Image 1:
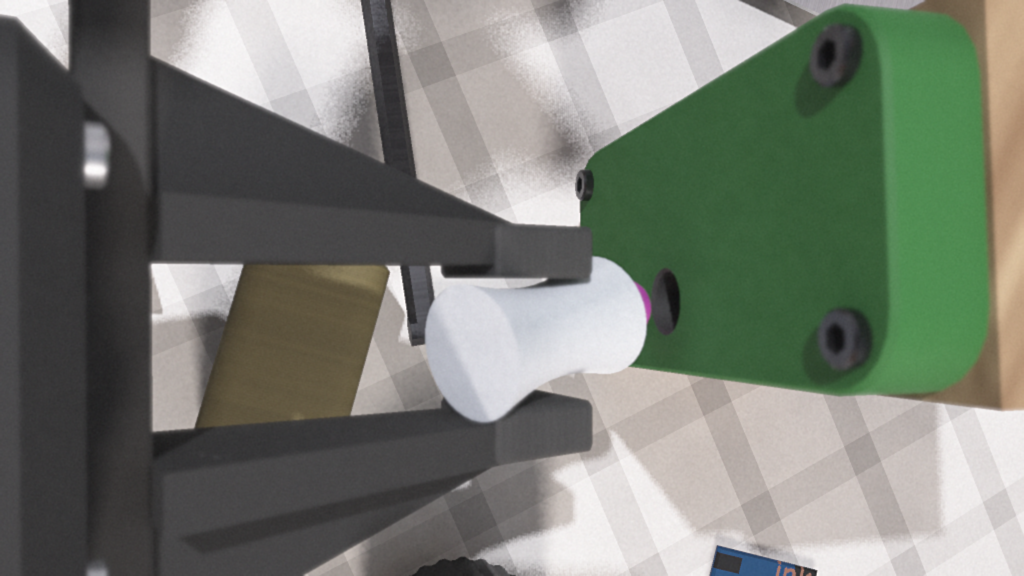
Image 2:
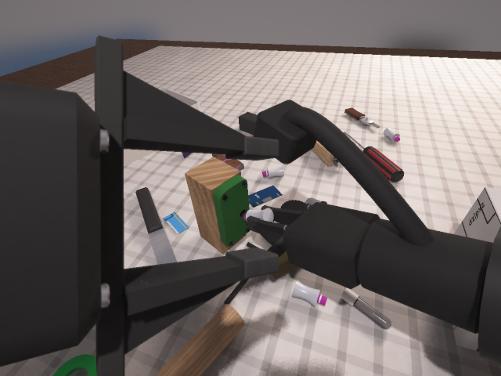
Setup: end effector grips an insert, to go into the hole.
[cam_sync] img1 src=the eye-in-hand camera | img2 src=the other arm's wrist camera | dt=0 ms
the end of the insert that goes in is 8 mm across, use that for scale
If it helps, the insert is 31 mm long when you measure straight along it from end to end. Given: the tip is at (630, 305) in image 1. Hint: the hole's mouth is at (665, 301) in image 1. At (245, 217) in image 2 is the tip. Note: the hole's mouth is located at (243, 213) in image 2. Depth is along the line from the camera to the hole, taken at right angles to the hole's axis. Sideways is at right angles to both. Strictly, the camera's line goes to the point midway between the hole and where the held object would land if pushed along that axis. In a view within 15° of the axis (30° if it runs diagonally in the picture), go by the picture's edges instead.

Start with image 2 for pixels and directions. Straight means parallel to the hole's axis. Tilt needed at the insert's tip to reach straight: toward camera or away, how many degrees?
Toward, 20°
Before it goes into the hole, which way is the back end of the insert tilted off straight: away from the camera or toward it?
The back end is tilted 20° toward the camera.
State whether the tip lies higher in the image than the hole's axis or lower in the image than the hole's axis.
lower
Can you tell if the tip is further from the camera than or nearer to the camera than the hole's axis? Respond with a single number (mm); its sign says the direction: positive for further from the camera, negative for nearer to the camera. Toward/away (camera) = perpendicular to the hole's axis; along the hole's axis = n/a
4
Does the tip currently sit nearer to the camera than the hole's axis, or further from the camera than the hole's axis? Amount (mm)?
further, 4 mm
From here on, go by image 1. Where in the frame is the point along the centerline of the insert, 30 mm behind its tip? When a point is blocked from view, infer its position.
(476, 351)
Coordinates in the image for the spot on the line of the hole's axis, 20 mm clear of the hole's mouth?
(526, 302)
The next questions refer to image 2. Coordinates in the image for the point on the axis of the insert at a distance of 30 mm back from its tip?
(267, 216)
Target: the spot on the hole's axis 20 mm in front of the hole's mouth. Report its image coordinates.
(257, 222)
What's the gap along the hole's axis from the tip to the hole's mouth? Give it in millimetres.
3 mm
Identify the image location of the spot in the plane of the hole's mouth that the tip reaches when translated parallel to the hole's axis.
(243, 215)
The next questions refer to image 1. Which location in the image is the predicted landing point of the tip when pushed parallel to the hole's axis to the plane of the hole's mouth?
(652, 305)
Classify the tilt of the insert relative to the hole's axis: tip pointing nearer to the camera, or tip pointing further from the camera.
further
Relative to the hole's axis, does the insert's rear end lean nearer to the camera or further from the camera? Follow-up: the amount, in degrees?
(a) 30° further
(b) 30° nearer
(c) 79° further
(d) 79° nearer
b
